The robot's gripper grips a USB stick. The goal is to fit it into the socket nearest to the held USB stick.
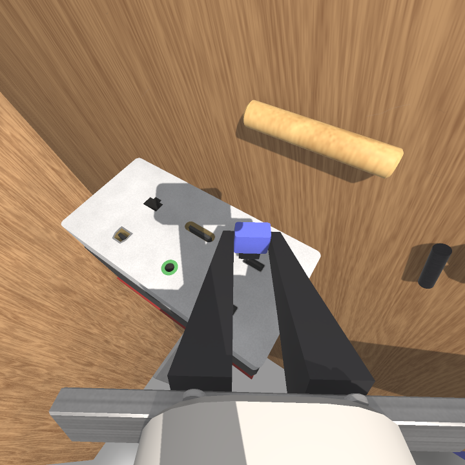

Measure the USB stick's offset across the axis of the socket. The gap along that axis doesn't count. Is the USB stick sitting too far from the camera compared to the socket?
Yes
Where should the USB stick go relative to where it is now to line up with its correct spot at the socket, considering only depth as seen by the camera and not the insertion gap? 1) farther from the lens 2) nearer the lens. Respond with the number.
2
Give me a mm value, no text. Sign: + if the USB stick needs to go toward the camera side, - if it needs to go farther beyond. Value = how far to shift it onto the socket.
1.2
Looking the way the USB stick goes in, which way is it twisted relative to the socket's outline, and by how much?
Counterclockwise, 32°
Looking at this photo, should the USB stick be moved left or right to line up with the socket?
It should be moved right.
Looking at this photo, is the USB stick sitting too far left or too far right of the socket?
It's sitting too far left.
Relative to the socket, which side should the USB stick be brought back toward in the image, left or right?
Right
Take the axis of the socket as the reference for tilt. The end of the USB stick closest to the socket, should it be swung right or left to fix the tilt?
It should be swung right.
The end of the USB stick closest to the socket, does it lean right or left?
It leans left.
